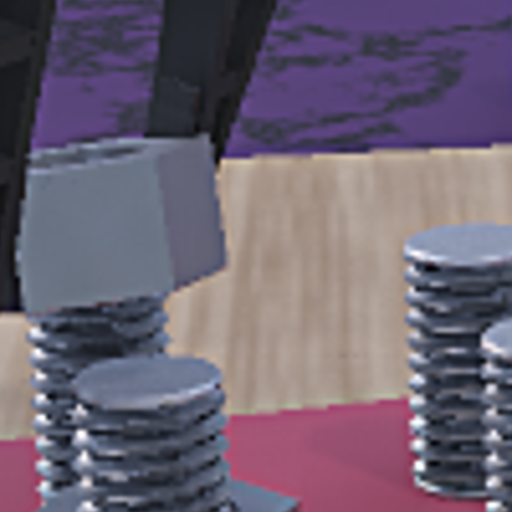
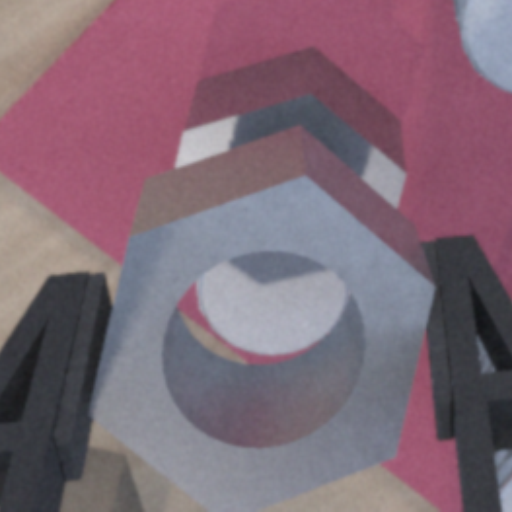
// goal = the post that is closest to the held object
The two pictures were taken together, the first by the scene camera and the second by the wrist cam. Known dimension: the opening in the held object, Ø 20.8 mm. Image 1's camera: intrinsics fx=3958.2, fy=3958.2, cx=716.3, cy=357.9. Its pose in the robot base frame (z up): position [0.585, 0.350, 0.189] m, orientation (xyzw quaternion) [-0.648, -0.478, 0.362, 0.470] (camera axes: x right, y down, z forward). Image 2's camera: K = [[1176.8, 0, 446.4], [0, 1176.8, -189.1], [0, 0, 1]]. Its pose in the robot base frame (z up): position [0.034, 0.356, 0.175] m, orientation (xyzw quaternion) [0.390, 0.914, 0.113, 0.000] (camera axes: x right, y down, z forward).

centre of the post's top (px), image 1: (146, 375)
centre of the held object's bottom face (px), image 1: (85, 291)
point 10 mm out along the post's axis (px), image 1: (141, 299)
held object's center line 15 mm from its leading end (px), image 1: (67, 174)
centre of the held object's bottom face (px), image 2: (264, 277)
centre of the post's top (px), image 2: (274, 290)
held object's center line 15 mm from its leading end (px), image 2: (265, 340)
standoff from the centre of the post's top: 10 mm
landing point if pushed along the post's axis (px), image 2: (269, 229)
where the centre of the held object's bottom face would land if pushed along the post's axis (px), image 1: (90, 367)

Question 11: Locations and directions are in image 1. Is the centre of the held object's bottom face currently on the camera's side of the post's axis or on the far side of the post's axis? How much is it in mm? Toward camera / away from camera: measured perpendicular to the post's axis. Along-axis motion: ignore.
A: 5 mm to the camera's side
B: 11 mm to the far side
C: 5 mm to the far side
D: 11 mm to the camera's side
C

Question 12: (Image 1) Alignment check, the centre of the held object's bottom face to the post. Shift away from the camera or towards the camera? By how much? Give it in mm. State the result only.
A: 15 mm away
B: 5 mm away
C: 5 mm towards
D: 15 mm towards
C

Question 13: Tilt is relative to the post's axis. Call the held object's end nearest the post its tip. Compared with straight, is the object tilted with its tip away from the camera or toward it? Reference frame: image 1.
It's tilted with its tip toward the camera.

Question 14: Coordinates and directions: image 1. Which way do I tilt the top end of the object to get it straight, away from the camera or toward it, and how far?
Toward the camera, 9 degrees

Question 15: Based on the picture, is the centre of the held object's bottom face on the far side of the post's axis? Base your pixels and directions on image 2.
no

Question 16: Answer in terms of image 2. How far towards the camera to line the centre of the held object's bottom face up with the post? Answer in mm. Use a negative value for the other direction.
-9

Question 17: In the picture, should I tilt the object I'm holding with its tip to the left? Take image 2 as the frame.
No

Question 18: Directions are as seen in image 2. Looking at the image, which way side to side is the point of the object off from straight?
Left

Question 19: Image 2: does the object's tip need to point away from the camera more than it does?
no
